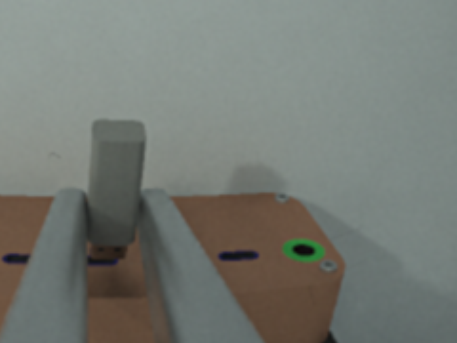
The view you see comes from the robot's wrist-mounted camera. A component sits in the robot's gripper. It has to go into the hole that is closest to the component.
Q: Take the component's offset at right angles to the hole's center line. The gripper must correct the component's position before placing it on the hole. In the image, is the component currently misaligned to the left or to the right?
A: To the right
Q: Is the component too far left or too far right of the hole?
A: right
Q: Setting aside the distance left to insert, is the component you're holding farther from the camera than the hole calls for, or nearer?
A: Nearer
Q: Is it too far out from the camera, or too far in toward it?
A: Too far in toward the camera, 2 mm.
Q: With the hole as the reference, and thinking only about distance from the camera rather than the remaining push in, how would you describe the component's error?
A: Closer to the camera than the target
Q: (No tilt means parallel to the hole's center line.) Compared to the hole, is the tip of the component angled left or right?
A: Left.
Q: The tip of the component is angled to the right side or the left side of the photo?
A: It is angled to the left side.
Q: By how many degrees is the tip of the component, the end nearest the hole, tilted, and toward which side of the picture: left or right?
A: 2° to the left
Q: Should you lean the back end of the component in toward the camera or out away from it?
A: away
